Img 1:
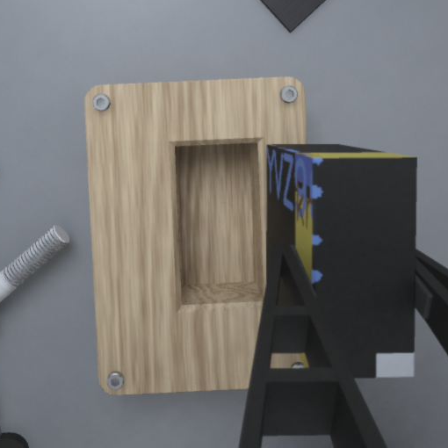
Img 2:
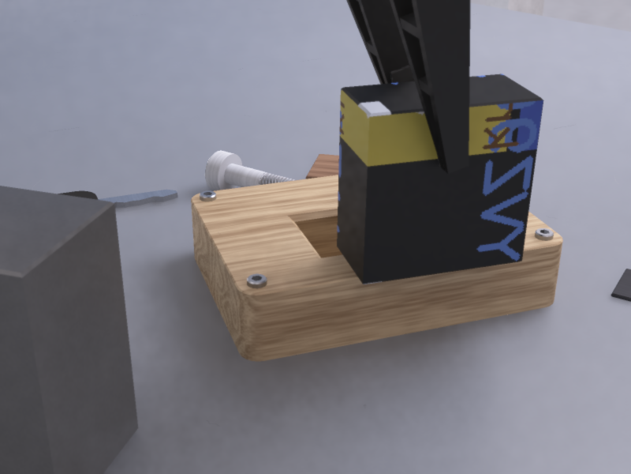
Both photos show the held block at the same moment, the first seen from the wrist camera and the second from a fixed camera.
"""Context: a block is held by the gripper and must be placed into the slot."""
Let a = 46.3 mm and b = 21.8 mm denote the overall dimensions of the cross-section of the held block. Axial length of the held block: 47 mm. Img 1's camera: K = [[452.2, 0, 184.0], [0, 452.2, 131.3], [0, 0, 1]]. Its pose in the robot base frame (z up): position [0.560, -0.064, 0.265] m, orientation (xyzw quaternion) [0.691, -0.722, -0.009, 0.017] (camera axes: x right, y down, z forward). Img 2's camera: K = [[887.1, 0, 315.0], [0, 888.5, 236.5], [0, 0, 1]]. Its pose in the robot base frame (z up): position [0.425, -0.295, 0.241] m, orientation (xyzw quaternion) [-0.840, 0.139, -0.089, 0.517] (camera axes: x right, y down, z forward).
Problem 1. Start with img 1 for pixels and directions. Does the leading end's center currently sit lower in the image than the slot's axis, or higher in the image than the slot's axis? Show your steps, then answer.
Leading end at (300, 218), slot at (220, 225)
Gap along the axis ≈ 1.4 mm
Pushed straight in, it lands at (299, 217)
Its miss has a component of 7.9 px up in the image
Scale that way ≈ 3.17 px/mm
Offset = 7.9 / 3.17 = 2.5 mm
So: higher
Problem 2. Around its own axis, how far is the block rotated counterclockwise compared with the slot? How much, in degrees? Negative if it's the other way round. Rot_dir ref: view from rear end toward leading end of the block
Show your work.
Across its leading end, its midline runs from (300, 290) to (301, 145)
Matched to the slot, that would run from (303, 290) to (298, 145)
So it's rolled about 2° clockwise
So: -2
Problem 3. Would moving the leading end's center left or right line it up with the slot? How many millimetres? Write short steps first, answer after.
Leading end at (300, 218), slot at (220, 225)
Gap along the axis ≈ 1.4 mm
Pushed straight in, it lands at (299, 217)
Its miss has a component of 79.6 px right
Scale that way ≈ 3.19 px/mm
Offset = 79.6 / 3.19 = 25.0 mm
So: left, 25.0 mm
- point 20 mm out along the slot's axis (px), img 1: (226, 243)
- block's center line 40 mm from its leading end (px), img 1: (351, 259)
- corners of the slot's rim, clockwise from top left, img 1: (174, 146), (258, 142), (264, 303), (181, 307)
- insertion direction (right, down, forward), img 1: [-0.01, -0.04, 1.00]
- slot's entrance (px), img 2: (387, 223)
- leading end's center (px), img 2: (428, 255)
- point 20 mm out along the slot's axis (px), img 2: (390, 161)
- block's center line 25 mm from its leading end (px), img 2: (434, 172)
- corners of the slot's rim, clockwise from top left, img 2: (294, 216), (444, 195), (483, 229), (322, 254)
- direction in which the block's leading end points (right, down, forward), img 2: [-0.01, 0.89, 0.46]
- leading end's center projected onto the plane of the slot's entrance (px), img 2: (427, 259)
